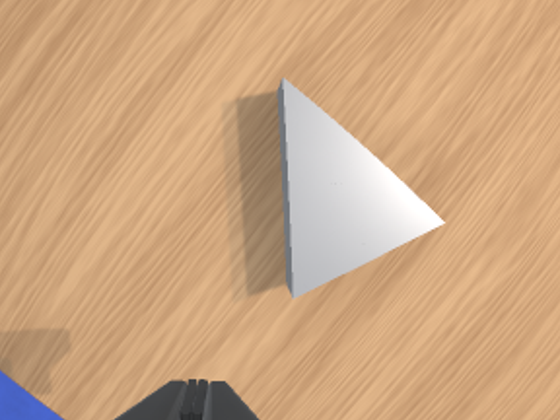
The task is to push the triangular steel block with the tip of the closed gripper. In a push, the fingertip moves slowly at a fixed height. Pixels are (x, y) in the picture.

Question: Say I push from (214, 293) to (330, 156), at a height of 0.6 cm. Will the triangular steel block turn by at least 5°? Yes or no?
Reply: Yes
